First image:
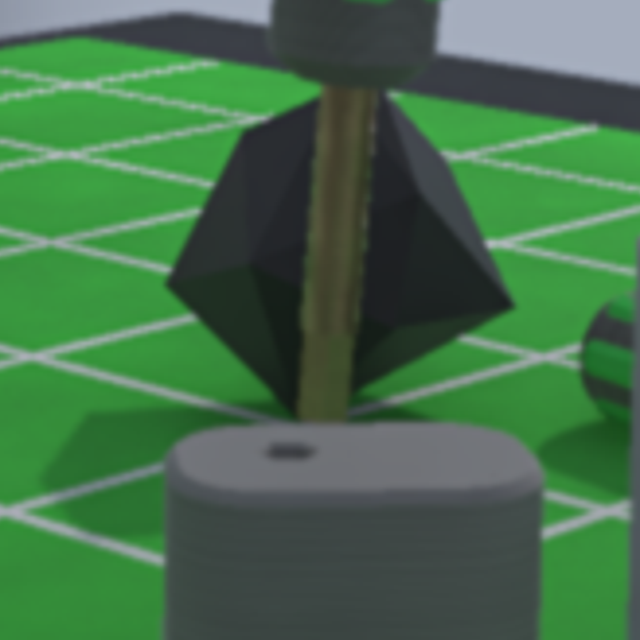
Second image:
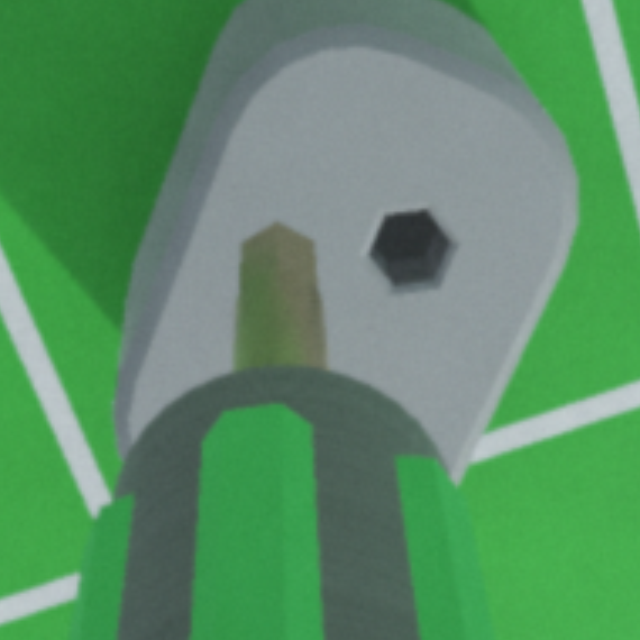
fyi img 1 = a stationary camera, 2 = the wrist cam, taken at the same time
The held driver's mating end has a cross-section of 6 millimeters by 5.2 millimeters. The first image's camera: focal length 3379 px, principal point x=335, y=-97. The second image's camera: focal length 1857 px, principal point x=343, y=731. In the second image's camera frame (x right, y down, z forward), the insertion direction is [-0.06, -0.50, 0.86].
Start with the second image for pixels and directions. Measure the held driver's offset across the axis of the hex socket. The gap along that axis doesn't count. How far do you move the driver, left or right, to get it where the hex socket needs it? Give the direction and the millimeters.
9.4 mm right

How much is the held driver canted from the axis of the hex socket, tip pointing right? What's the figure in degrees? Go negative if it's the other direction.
2

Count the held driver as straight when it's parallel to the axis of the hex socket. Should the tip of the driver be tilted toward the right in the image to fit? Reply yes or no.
no

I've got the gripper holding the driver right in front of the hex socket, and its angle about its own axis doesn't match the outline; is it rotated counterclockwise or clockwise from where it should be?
It's rotated 24° counterclockwise from where it should be.

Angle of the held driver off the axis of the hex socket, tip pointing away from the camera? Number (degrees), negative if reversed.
-3

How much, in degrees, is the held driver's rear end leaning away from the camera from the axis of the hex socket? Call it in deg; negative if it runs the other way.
3

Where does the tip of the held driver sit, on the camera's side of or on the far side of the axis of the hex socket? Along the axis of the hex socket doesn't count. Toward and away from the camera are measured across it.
Camera's side

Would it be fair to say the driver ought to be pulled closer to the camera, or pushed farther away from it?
pushed
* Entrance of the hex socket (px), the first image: x=287, y=450
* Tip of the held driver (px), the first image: x=322, y=419
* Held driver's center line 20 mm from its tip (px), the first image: x=336, y=238
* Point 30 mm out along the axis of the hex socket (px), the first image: x=290, y=185
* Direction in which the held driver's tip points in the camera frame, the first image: [-0.08, 0.99, 0.11]
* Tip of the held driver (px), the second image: x=278, y=261
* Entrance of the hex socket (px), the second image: x=410, y=249
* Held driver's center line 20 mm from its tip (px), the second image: x=280, y=373
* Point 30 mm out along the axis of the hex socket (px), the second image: x=456, y=389
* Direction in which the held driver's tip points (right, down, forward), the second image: [-0.04, -0.55, 0.83]
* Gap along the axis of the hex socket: 6.3 mm
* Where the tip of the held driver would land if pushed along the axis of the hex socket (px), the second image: x=275, y=236
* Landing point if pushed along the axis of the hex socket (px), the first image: x=321, y=475
